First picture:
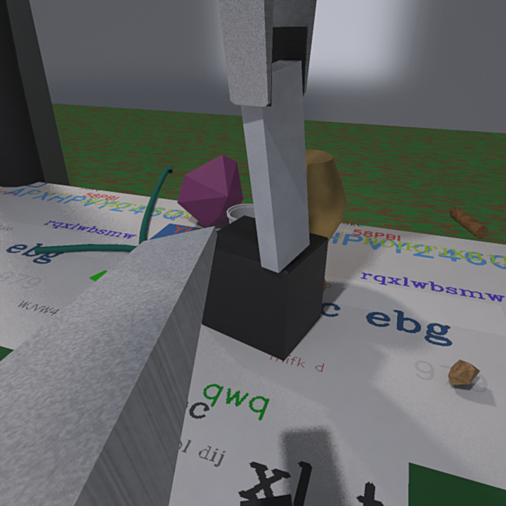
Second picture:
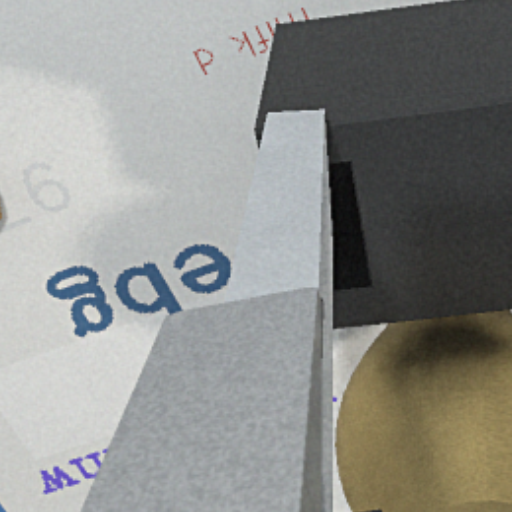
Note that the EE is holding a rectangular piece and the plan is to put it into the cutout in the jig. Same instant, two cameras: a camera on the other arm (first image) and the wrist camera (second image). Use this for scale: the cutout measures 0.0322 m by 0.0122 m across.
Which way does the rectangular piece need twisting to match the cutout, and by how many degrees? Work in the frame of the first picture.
Counterclockwise, 5°
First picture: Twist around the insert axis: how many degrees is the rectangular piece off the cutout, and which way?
5°, clockwise
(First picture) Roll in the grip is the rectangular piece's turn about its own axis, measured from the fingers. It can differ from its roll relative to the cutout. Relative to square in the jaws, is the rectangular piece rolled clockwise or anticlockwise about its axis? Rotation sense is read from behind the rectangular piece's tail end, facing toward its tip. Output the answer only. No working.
Clockwise
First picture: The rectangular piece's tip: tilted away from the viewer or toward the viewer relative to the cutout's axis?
Away
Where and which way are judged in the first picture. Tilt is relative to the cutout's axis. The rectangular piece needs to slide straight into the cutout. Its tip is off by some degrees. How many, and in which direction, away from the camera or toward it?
7 degrees, away from the camera.
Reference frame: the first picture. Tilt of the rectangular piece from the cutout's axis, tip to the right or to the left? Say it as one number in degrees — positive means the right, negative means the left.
+6
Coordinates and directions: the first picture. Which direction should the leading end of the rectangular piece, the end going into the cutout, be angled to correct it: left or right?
left
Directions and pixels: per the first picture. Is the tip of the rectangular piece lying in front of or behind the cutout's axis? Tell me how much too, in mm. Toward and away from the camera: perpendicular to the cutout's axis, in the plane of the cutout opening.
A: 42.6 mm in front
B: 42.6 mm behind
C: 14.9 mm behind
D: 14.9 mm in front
D
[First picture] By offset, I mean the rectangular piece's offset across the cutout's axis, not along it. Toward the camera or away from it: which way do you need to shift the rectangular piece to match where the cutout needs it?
Away
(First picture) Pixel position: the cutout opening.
x=290, y=248
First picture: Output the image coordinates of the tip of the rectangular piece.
x=286, y=255
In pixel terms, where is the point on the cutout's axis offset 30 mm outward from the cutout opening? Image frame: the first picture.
x=293, y=202
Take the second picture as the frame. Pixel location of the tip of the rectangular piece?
x=301, y=183
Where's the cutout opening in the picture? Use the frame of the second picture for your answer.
x=333, y=230
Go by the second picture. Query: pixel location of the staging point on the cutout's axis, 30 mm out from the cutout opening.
x=330, y=315
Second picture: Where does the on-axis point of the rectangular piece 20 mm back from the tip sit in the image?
x=297, y=220
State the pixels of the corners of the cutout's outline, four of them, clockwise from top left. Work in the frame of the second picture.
x=293, y=169, x=350, y=162, x=370, y=287, x=316, y=294
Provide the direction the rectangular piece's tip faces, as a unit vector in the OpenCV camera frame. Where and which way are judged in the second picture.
[0.00, -0.27, 0.96]
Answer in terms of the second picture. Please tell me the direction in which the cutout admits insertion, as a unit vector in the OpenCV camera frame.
[0.02, -0.41, 0.91]
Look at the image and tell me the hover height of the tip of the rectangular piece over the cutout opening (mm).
3.1
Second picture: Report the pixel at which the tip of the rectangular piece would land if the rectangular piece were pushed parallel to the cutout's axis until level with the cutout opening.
x=301, y=176
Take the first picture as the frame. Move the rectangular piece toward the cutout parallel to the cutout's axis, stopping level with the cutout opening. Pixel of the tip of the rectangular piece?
x=285, y=259
